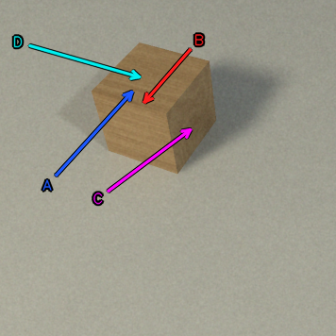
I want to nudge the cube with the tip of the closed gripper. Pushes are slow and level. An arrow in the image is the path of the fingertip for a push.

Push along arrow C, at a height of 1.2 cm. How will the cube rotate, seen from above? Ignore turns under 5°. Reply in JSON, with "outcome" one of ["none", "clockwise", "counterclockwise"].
{"outcome": "counterclockwise"}

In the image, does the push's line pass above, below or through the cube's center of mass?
Below it

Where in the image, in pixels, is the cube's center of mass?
(158, 106)

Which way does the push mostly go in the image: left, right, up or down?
right
